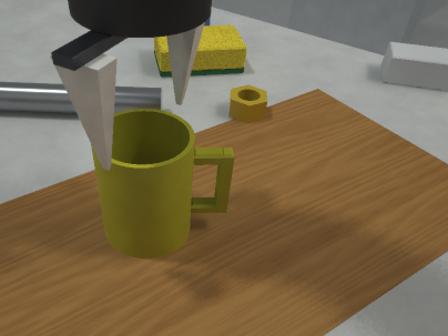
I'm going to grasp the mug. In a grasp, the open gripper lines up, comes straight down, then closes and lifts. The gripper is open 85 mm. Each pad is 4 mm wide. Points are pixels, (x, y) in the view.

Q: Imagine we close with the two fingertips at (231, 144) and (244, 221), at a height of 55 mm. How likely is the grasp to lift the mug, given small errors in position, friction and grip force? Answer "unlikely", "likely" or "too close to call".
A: too close to call
